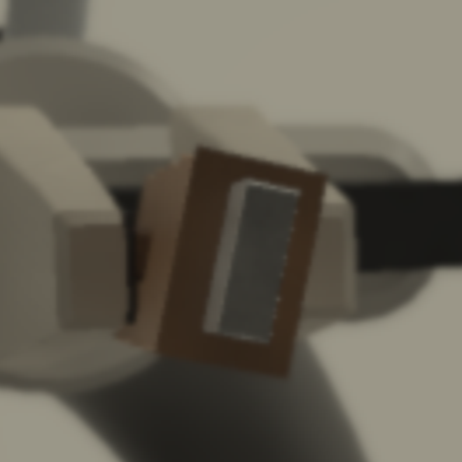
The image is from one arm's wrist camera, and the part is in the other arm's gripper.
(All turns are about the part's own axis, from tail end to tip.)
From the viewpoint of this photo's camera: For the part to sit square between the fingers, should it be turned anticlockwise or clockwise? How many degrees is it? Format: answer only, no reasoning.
14 deg anticlockwise

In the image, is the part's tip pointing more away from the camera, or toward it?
Toward

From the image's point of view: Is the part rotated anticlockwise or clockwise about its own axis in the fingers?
Clockwise
